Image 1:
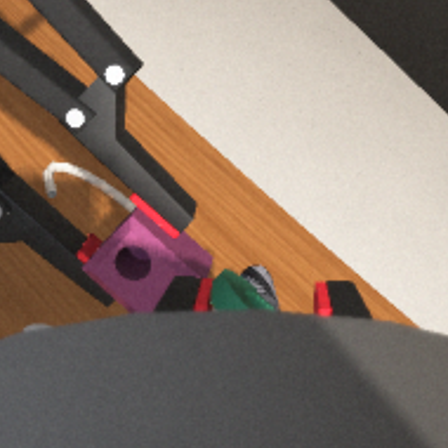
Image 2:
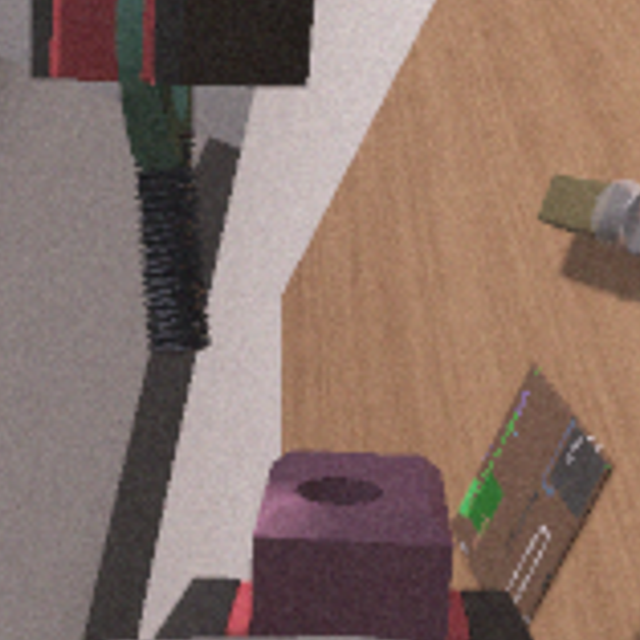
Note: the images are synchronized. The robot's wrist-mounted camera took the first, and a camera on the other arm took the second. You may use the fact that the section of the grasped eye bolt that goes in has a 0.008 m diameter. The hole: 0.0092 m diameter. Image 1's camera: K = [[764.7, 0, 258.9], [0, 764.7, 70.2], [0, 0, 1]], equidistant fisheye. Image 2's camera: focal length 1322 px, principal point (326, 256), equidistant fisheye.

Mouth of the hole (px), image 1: (132, 263)
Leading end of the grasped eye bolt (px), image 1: (255, 280)
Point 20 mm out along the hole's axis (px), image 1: (117, 289)
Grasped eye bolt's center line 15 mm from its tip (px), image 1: (258, 297)
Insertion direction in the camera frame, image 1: [0.02, -0.05, 1.00]
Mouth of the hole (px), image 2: (339, 490)
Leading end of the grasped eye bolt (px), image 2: (179, 347)
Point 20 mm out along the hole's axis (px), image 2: (347, 300)
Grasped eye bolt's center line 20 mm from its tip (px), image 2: (166, 180)
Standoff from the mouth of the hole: 9.5 mm
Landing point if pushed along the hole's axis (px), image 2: (178, 423)
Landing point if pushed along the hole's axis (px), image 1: (256, 268)
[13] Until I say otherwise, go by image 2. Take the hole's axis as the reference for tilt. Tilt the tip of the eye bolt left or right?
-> Left
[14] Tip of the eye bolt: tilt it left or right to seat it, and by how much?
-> Left by 6°
